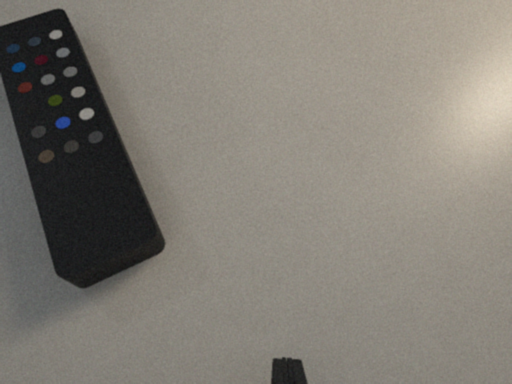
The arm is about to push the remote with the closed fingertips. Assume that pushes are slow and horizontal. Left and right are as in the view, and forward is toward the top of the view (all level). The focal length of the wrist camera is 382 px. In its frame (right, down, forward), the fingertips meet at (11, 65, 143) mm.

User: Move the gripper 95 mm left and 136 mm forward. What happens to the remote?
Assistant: It slides along with almost no turn.
